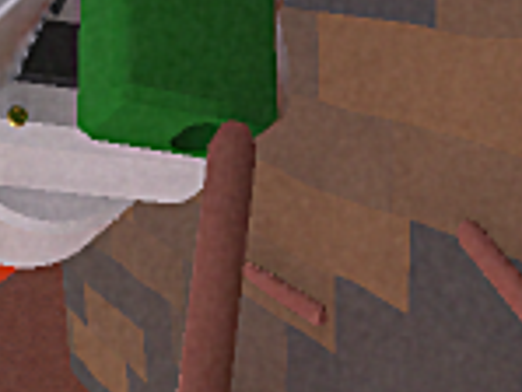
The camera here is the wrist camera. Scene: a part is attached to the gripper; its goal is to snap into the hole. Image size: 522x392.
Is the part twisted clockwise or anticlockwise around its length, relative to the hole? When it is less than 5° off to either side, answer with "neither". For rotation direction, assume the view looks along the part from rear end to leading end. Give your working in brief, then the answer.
Across its leading end, its midline runs from (220, 129) to (248, 133)
Matched to the hole, that would run from (221, 127) to (246, 135)
So it's rolled about 22° anticlockwise
Final answer: anticlockwise

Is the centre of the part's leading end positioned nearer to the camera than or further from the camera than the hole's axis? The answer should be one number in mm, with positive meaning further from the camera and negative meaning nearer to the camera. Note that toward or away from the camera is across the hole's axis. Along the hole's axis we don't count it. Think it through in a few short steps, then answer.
Leading end at (234, 131), hole at (201, 138)
Gap along the axis ≈ 3.3 mm
Pushed straight in, it lands at (233, 112)
Its miss has a component of 25.0 px nearer to the camera
Scale that way ≈ 2.29 px/mm
Offset = 25.0 / 2.29 = 10.9 mm
Final answer: -10.9

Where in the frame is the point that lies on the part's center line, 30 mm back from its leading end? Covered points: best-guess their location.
(213, 306)

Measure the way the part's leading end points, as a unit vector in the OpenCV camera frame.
[0.12, -0.93, 0.35]
